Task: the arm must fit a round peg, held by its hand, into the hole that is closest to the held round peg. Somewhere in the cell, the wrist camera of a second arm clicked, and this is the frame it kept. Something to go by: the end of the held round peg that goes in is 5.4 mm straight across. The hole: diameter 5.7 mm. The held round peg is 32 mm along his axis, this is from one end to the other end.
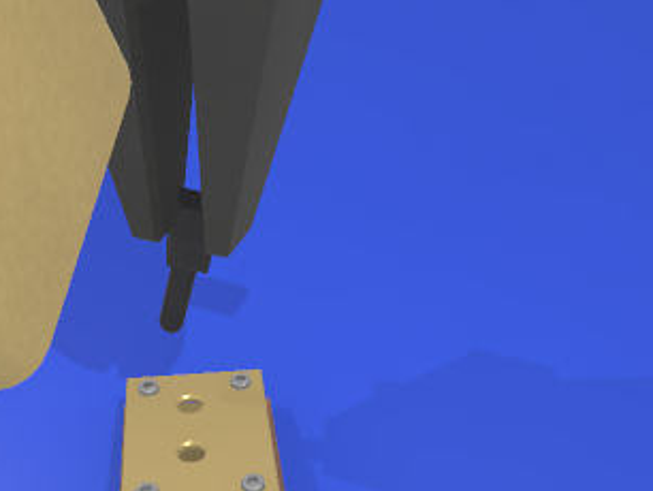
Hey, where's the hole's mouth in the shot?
[189, 403]
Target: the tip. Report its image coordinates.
[169, 329]
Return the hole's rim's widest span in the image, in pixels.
24 px
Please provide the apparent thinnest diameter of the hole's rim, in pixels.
15 px
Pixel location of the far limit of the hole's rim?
[188, 396]
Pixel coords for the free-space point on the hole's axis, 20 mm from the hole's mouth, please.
[181, 333]
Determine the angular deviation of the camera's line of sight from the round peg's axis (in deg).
53°
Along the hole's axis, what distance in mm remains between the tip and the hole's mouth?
18.4 mm
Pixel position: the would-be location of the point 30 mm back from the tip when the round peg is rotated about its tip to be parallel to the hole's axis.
[153, 201]
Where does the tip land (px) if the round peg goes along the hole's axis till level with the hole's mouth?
[177, 394]
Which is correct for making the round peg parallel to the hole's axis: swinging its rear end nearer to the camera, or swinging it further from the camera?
Further
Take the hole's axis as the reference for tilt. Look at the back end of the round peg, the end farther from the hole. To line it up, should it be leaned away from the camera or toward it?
Away
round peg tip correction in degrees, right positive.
16
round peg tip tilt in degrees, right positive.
-16
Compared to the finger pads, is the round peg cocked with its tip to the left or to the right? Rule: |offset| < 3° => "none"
Left
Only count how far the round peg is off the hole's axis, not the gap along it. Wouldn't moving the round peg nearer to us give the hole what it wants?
Yes
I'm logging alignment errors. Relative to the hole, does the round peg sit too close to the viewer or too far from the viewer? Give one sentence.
It sits too far from the viewer.
